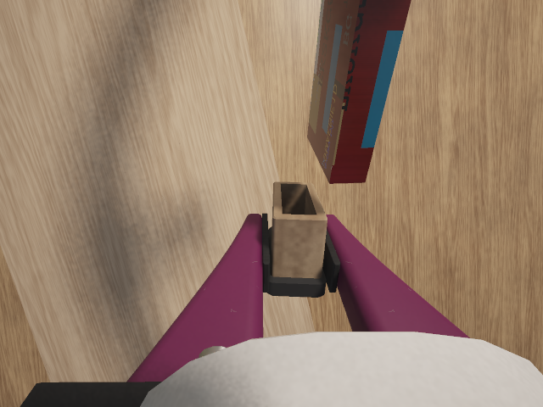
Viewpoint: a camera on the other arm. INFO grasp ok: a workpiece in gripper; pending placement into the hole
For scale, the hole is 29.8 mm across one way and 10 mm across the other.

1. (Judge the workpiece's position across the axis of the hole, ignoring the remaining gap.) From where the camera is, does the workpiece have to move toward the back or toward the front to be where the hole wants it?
back
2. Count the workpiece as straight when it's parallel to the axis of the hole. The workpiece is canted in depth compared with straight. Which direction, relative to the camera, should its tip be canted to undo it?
Toward the camera
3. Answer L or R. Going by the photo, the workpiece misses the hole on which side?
R
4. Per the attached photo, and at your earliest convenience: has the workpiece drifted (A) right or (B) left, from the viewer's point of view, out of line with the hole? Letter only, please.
A
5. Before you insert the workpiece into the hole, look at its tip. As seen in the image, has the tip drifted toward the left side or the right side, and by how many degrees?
The left side, 2 degrees
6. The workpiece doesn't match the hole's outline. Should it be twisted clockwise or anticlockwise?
clockwise
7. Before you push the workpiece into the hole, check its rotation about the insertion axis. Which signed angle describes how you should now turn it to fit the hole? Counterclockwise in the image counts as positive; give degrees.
-6°
